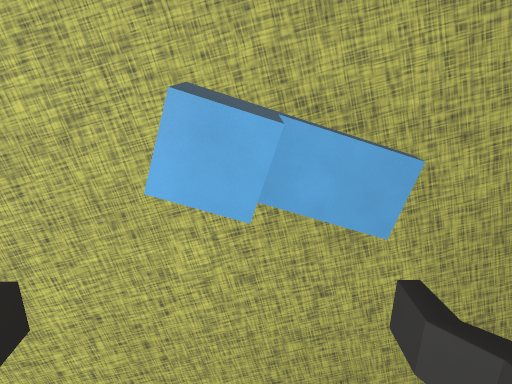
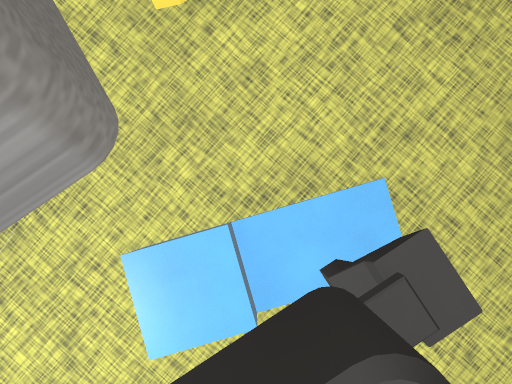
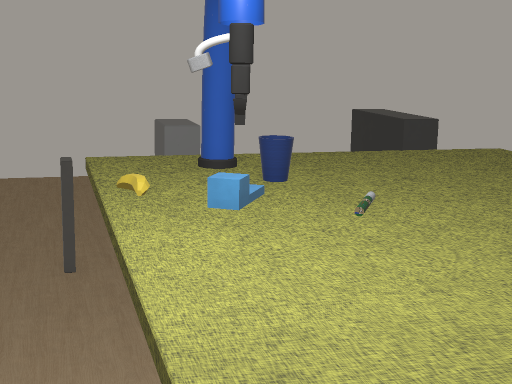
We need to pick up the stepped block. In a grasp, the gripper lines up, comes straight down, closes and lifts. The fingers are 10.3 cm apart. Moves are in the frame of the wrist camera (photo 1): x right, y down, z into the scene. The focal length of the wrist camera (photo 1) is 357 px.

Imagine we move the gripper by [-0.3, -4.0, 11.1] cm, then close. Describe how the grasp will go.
It's held firmly, and lifts cleanly.

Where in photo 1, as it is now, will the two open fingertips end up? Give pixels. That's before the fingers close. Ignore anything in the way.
[142, 178] and [316, 179]

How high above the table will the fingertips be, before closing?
2.6 cm

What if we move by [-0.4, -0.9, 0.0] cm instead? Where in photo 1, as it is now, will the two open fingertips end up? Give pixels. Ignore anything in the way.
[9, 273] and [378, 271]

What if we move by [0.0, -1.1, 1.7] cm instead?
[57, 257] and [373, 256]
